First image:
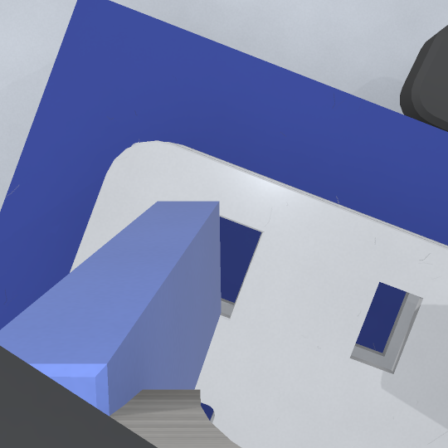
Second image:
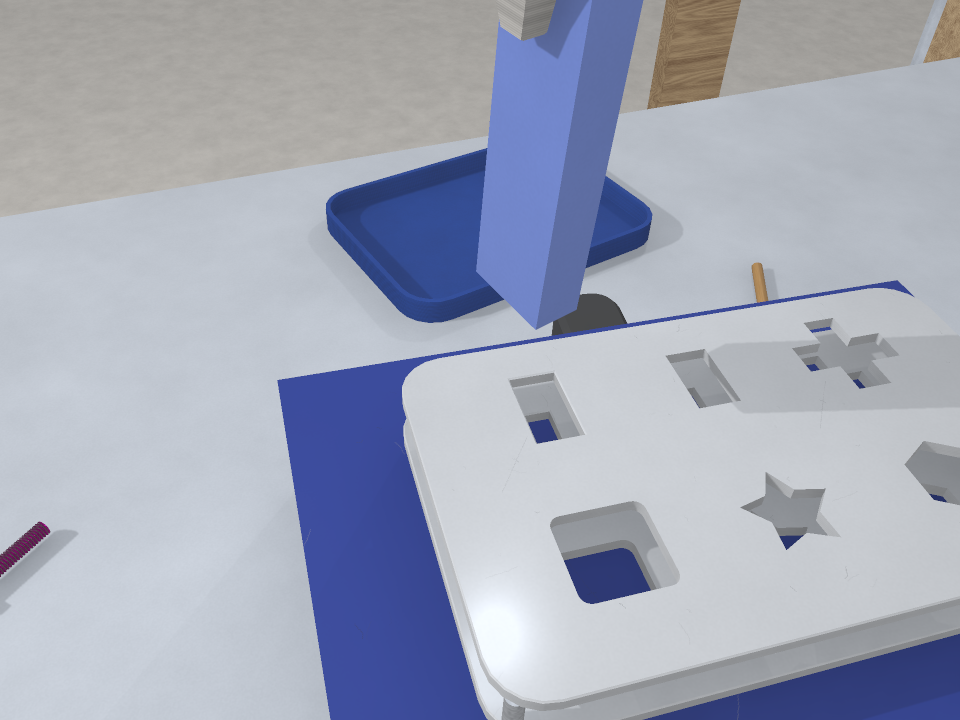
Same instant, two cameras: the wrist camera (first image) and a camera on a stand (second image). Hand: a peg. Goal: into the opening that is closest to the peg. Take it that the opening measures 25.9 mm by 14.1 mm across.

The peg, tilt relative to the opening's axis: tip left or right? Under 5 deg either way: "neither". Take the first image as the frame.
neither
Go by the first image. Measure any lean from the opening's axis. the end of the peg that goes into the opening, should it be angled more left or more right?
left
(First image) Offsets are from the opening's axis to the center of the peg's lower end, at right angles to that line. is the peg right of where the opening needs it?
no
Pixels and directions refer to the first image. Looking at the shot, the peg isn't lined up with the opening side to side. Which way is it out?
Left
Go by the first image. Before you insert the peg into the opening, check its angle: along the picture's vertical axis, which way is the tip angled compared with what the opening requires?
Up
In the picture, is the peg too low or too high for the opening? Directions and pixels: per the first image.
It's too high in the picture.
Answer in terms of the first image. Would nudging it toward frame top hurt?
Yes
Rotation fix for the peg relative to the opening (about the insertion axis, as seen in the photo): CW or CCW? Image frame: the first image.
CW
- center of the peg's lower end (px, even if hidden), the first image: (190, 256)
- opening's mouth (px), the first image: (222, 267)
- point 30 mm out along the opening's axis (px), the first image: (211, 288)
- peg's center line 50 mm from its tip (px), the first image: (136, 341)
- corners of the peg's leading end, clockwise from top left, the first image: (162, 204), (216, 204), (217, 307), (165, 307)
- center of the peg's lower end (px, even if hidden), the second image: (525, 292)
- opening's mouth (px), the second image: (546, 405)
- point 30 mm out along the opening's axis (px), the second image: (555, 325)
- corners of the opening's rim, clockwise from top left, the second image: (509, 379), (554, 371), (585, 433), (537, 442)
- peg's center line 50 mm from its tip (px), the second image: (550, 127)
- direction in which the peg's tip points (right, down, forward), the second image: [-0.07, 0.67, 0.74]
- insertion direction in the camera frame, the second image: [-0.03, 0.74, 0.67]
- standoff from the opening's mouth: 36.9 mm
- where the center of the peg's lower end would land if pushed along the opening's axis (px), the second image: (516, 393)
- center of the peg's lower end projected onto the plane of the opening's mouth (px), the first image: (208, 236)
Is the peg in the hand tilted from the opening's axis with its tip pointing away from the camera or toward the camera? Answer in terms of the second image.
away
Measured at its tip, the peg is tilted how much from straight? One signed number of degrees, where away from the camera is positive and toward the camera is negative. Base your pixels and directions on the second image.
+6°
